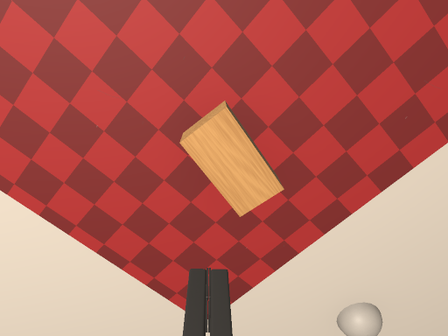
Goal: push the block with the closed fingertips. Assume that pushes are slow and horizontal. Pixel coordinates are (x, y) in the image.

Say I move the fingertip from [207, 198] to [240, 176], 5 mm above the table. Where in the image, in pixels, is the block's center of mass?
[232, 160]

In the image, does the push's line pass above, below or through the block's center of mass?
Below it

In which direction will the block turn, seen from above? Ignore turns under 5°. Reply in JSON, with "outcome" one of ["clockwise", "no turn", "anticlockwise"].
{"outcome": "anticlockwise"}
